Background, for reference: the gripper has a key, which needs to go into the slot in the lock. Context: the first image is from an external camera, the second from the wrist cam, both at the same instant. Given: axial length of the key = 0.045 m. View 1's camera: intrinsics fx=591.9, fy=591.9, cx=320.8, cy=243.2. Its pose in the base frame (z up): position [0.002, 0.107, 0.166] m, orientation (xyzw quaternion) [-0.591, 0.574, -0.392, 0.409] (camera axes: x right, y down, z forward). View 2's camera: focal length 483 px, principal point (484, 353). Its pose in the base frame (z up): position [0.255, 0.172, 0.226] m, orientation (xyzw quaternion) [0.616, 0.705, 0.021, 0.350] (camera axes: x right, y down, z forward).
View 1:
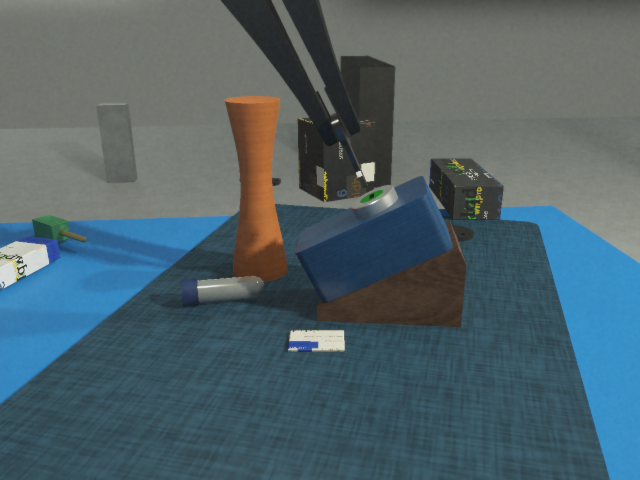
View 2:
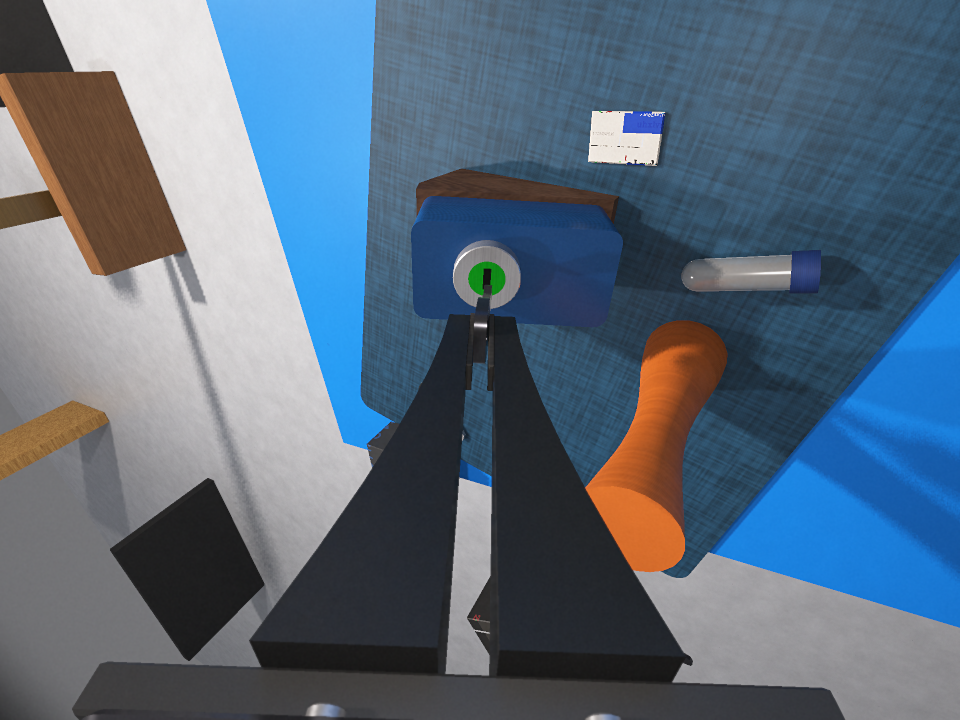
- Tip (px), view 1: (365, 186)
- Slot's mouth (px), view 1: (371, 196)
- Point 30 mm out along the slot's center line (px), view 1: (348, 149)
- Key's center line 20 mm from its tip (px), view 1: (351, 155)
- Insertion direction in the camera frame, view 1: [0.46, 0.84, 0.28]
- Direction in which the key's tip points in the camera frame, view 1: [0.41, 0.85, 0.34]
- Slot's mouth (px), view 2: (486, 279)
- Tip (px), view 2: (488, 287)
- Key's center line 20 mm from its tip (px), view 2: (485, 309)
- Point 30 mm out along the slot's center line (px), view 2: (485, 316)
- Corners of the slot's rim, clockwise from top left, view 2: (483, 268), (491, 268), (490, 289), (482, 289)
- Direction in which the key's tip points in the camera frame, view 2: [0.07, -0.50, 0.87]
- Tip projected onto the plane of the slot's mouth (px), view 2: (489, 280)
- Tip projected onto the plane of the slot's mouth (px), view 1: (370, 196)
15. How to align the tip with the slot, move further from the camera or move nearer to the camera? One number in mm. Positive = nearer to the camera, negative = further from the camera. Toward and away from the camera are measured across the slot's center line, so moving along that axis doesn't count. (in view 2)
0.7
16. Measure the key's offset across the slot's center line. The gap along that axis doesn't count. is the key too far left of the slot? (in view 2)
no
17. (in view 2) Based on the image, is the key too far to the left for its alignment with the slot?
No
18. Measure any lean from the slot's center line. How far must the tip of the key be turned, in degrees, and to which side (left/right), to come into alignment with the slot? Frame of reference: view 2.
3 degrees, left
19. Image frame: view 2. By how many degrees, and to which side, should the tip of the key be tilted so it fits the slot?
3° to the left
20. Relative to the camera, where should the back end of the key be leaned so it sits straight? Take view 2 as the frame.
Away from the camera
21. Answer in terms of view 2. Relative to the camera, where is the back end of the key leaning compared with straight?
Toward the camera
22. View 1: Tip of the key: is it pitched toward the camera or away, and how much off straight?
Away, 3°
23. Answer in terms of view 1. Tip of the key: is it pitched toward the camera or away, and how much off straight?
Away, 3°
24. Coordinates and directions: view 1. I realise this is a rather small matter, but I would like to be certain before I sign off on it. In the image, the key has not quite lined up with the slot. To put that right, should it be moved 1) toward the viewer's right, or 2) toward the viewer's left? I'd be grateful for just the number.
1
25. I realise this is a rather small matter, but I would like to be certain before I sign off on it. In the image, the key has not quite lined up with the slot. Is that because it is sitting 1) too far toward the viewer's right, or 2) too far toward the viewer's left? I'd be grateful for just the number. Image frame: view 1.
2
